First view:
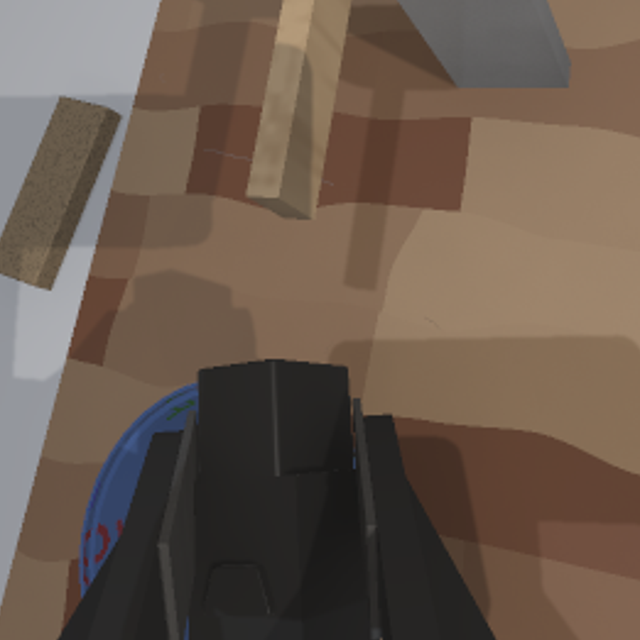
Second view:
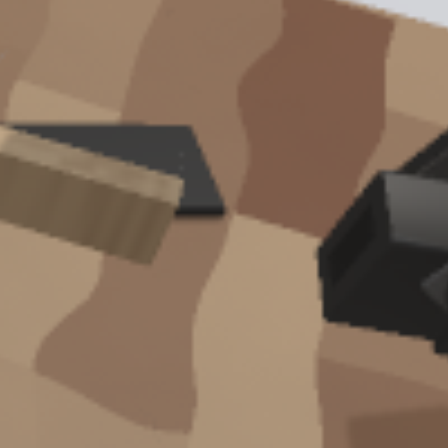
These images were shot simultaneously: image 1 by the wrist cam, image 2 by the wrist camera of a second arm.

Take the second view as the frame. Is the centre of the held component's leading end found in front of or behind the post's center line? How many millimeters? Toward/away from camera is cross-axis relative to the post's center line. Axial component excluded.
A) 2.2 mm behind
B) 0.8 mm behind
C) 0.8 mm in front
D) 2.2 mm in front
A
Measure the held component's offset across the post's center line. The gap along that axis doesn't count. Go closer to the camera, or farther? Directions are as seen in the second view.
Closer.
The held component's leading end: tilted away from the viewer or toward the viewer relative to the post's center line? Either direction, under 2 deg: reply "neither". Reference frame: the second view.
Toward
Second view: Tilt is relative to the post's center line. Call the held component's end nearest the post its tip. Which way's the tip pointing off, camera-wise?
Toward the camera.
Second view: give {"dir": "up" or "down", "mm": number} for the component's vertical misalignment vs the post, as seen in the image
{"dir": "up", "mm": 4.0}
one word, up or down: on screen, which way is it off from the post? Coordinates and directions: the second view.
up
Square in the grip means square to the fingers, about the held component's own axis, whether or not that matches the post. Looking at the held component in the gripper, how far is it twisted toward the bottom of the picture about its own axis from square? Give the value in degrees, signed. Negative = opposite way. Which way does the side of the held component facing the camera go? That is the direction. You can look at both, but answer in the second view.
30
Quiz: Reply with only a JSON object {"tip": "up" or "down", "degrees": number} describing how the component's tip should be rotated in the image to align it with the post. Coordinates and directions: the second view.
{"tip": "up", "degrees": 7}
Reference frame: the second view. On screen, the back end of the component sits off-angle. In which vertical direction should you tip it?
Down
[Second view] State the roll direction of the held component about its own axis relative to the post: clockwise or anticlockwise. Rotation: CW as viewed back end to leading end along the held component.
Anticlockwise
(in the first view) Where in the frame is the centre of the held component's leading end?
[276, 367]
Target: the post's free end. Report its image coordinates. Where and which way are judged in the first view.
[281, 208]
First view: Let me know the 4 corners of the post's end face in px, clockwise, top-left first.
[245, 196], [278, 198], [314, 220], [283, 218]
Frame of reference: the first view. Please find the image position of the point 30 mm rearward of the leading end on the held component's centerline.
[286, 612]
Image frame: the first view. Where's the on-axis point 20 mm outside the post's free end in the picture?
[256, 347]
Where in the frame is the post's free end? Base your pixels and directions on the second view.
[166, 223]
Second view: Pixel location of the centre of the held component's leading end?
[350, 246]
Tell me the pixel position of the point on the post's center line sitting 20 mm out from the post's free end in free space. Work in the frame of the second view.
[324, 271]
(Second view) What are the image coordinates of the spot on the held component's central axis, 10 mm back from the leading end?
[429, 260]
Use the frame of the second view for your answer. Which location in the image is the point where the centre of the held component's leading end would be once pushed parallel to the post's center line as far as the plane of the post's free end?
[174, 194]
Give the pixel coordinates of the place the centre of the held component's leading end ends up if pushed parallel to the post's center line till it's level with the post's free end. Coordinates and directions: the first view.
[303, 207]
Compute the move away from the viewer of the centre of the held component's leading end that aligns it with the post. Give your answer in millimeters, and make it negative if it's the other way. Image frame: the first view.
3.3
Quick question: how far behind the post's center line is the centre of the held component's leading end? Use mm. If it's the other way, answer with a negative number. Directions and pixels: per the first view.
-3.3
